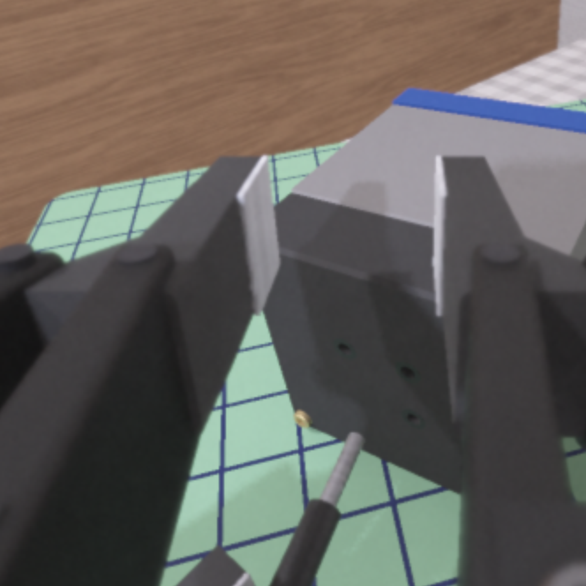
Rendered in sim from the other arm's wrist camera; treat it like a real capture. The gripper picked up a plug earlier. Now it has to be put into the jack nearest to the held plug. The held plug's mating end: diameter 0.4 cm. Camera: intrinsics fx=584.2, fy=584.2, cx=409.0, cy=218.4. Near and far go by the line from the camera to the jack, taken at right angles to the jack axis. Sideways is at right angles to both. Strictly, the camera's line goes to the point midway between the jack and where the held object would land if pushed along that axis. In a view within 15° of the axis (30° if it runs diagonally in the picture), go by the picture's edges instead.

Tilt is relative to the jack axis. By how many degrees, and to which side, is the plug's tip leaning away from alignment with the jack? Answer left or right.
9 degrees, left

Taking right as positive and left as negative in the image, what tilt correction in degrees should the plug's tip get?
9°

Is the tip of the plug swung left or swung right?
It's swung left.

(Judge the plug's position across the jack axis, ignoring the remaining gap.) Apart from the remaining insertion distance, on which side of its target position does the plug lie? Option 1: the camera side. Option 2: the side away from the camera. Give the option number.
1

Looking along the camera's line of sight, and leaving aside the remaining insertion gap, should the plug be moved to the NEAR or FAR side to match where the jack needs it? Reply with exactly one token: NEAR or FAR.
FAR

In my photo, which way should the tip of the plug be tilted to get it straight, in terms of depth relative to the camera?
Toward the camera

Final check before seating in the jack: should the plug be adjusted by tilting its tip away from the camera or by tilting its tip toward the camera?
It should be adjusted by tilting its tip 4° toward the camera.

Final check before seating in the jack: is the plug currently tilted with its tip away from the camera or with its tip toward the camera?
It is tilted with its tip 4° away from the camera.

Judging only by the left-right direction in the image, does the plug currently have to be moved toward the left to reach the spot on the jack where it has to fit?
No

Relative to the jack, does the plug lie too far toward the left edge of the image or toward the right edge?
It lies too far toward the left edge.
